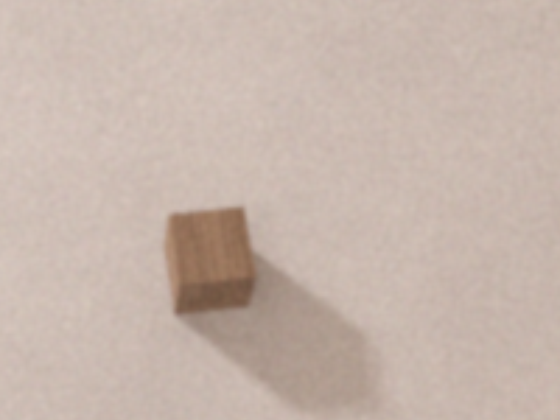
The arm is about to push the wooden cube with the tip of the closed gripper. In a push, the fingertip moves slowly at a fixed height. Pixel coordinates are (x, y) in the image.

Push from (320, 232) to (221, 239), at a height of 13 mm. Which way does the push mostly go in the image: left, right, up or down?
left

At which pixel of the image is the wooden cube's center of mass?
(209, 261)

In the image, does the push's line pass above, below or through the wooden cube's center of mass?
Above it

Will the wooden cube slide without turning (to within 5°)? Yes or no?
No
